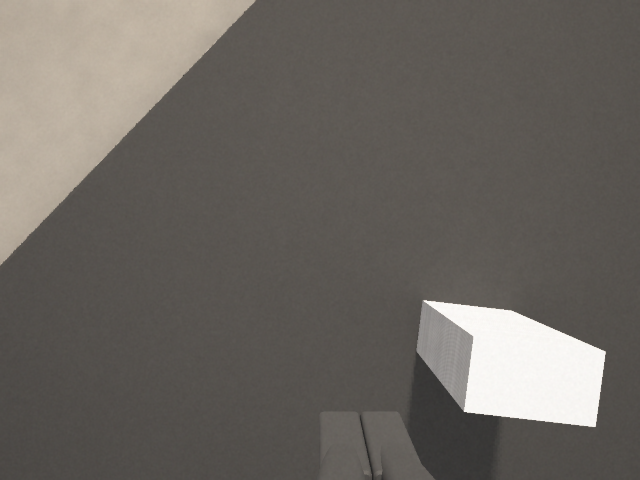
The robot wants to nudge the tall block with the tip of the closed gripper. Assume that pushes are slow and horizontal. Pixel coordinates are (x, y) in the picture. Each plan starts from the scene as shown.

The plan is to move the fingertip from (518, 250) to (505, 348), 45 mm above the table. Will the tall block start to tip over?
Yes

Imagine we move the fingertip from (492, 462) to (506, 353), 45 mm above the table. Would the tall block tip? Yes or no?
Yes
